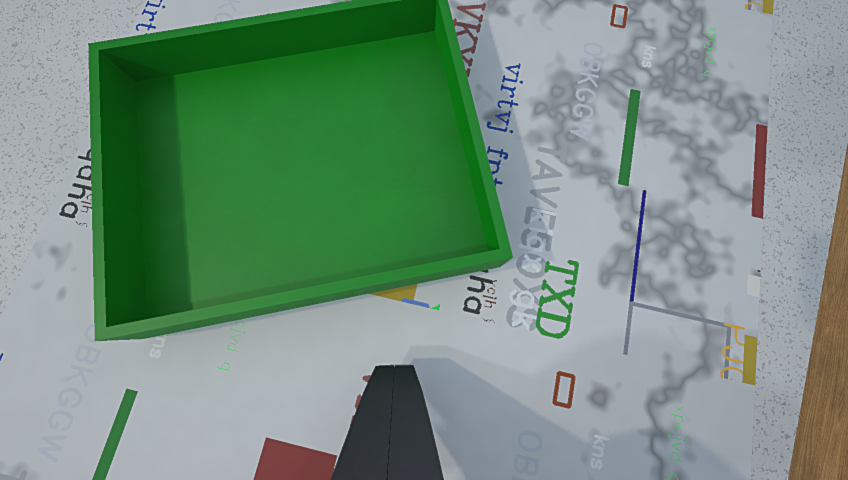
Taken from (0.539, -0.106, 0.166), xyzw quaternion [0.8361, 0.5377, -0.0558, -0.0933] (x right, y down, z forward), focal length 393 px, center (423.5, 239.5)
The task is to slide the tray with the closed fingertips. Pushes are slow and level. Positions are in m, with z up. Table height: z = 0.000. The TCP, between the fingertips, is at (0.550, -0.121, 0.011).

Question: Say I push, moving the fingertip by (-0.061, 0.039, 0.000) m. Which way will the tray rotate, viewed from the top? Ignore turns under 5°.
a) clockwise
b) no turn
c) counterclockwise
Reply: c

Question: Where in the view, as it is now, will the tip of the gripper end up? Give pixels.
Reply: (423, 189)

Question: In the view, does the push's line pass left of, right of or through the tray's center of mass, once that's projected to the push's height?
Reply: Right of it

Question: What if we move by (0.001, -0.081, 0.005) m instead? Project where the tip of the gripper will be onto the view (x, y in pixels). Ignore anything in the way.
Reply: (179, 478)
